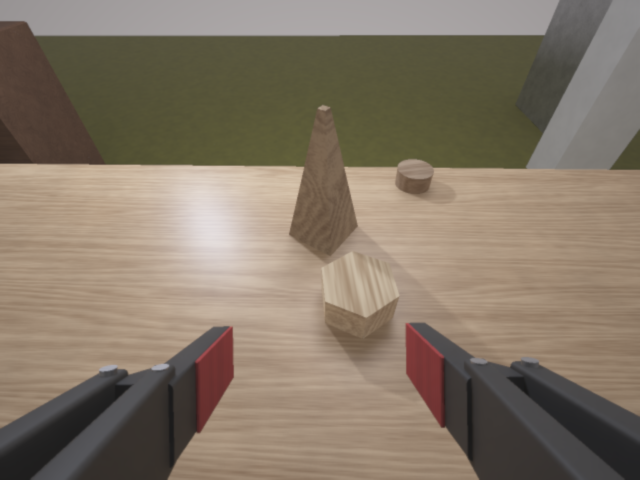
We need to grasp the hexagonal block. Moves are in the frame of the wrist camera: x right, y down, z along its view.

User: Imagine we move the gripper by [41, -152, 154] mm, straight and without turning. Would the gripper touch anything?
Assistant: Yes.

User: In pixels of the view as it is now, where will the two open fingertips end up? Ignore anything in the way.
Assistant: [320, 134] and [405, 132]
